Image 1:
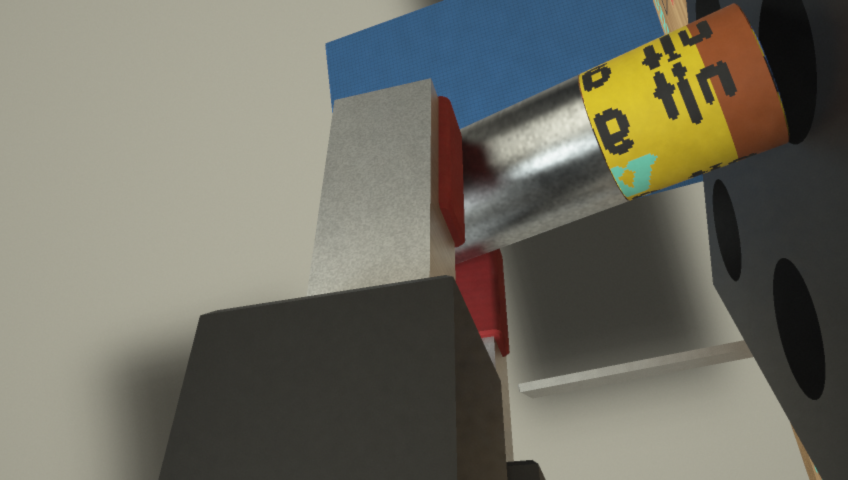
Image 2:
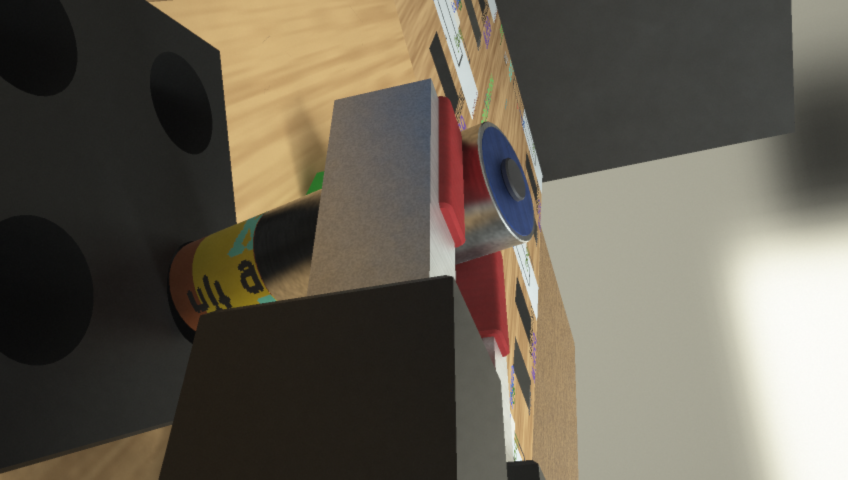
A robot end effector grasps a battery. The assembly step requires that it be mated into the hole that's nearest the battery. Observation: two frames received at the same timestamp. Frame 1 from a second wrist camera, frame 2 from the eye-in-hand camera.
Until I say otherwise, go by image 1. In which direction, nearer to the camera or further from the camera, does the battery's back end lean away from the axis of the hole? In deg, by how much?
9 degrees further
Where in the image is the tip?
x=762, y=72
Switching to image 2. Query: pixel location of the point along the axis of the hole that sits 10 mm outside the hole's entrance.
x=242, y=286
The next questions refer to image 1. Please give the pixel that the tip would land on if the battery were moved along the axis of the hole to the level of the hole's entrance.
x=783, y=68
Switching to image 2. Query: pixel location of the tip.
x=209, y=289
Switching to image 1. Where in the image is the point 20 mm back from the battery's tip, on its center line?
x=624, y=129
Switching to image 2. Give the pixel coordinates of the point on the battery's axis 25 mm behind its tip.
x=299, y=256
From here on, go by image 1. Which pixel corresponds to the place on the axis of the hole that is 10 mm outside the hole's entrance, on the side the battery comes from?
x=708, y=78
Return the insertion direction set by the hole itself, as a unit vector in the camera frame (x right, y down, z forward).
[0.96, -0.16, -0.23]
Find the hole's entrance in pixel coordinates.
x=784, y=63
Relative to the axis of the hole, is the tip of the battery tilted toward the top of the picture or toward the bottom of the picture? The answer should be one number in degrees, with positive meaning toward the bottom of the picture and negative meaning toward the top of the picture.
-12
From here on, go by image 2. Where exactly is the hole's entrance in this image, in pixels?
x=200, y=293
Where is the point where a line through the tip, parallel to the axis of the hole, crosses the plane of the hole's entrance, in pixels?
x=198, y=291
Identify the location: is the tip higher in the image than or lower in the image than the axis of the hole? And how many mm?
1 mm higher
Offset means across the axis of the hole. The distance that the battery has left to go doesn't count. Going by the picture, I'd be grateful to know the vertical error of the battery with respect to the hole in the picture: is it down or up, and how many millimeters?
Up, 1 mm
